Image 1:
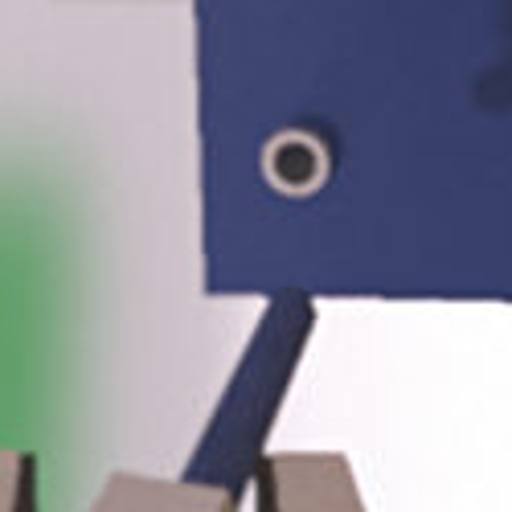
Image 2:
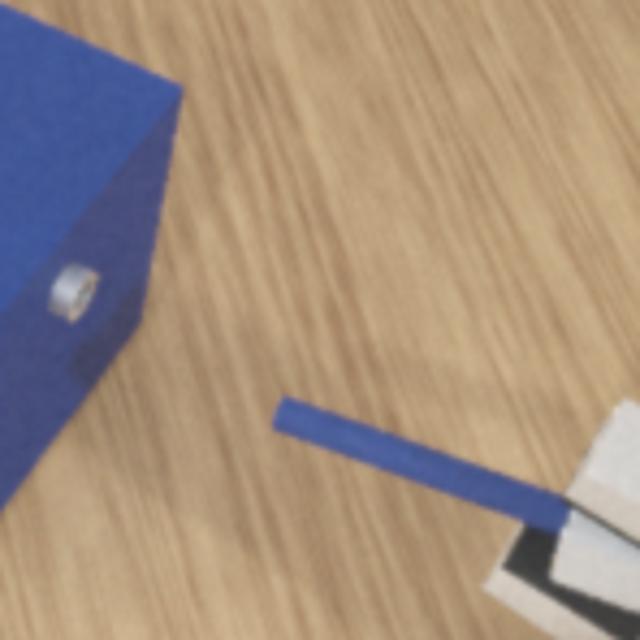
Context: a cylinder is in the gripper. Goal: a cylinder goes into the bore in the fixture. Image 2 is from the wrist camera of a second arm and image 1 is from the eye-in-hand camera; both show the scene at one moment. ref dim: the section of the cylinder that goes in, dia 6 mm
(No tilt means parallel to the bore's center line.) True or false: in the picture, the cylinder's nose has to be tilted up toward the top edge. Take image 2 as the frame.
True

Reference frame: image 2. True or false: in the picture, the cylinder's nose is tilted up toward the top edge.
False

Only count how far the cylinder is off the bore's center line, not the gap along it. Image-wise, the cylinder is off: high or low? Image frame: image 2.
Low

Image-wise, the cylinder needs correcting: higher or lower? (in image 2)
Higher

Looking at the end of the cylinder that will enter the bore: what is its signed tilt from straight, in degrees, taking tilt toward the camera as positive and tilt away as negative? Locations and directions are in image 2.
-7°
